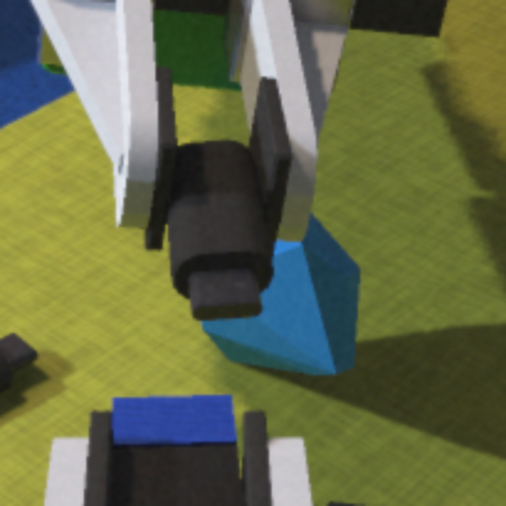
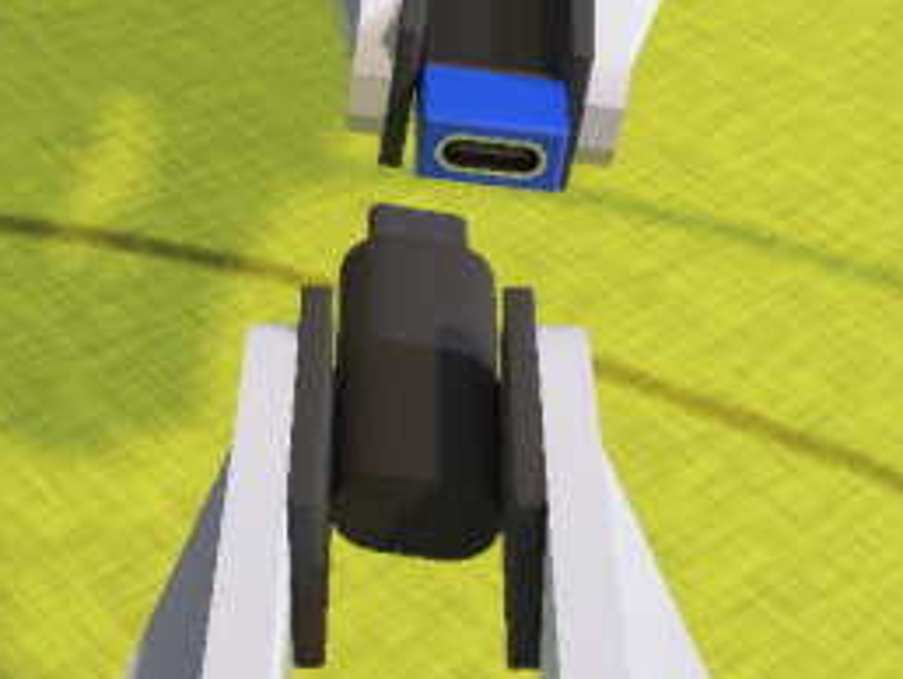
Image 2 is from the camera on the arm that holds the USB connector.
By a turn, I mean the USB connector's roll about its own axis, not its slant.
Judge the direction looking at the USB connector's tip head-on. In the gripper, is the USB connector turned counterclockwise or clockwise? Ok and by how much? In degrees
11° counterclockwise
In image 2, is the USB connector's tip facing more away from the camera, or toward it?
Away
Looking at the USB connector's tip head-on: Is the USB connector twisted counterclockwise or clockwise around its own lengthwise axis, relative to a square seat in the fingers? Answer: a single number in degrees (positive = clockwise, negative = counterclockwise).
-11
